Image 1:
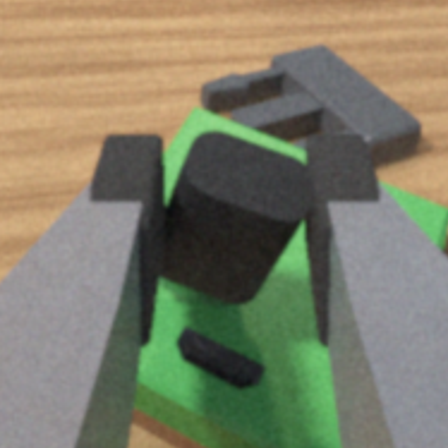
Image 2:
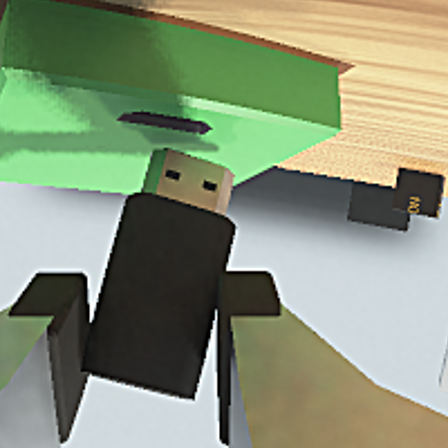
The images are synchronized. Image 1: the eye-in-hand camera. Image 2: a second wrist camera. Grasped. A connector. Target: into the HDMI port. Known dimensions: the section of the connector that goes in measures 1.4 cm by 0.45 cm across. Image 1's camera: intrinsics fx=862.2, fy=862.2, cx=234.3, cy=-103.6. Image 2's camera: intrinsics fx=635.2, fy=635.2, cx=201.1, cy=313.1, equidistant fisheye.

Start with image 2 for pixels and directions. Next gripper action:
Swing the connector's back end 13.5° right and 5.4° farther from the camera, pivoting on its tip. Twist it 12.7° clockwise, as seen from its back end. Shift the connector 0.0042 m left and 0.0102 m closer to the camera. Then guide it straight in.
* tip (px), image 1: (194, 286)
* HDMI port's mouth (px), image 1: (217, 360)
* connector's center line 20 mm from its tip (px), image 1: (221, 231)
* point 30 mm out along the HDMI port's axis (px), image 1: (215, 257)
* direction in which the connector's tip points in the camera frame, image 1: [-0.23, 0.70, 0.67]
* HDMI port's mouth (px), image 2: (167, 122)
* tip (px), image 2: (194, 161)
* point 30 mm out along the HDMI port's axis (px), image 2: (165, 323)
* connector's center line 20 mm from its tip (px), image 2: (164, 277)
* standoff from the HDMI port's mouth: 0.0029 m
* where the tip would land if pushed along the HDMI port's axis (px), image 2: (194, 144)
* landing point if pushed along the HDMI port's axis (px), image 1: (195, 295)
